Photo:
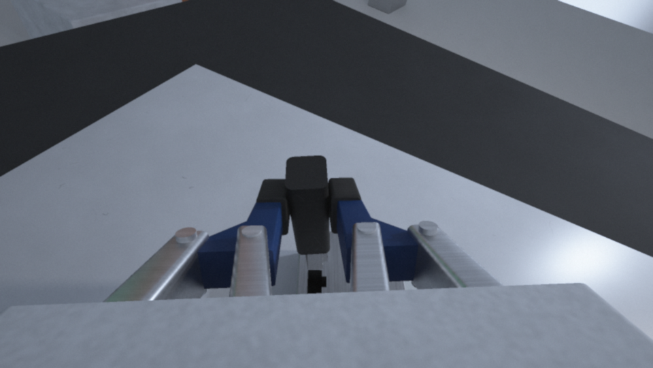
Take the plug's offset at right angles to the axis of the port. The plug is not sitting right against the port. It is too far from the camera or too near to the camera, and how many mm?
Too far from the camera, by 2 mm.

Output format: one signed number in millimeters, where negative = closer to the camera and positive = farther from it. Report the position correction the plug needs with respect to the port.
-2

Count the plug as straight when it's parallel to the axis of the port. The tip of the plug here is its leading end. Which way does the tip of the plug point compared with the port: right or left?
Right

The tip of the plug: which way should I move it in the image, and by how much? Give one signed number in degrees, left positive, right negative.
3°
